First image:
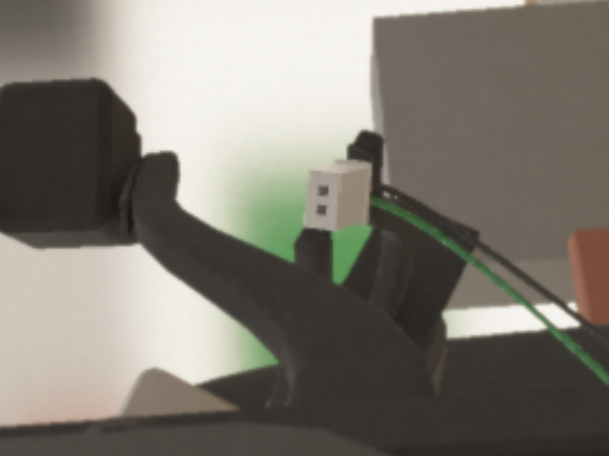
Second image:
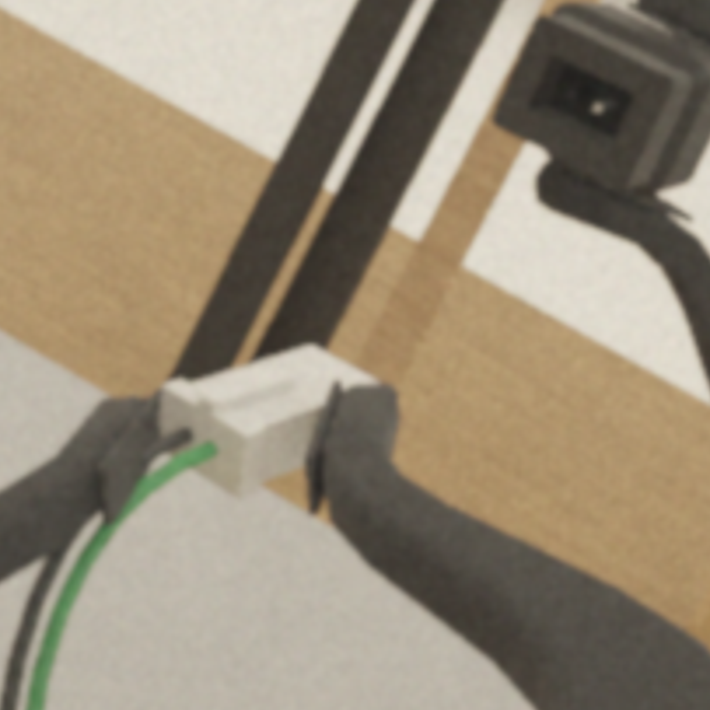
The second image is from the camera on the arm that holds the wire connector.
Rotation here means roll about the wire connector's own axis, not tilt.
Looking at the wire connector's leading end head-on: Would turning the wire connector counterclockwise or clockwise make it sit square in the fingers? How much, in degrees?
clockwise, 16°

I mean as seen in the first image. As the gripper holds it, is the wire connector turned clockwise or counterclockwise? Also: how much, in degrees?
counterclockwise, 16°

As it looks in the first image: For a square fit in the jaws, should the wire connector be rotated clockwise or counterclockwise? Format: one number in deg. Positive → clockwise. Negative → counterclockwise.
+16

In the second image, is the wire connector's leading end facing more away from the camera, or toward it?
away

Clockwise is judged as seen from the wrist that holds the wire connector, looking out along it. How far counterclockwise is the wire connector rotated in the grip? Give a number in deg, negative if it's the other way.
-16
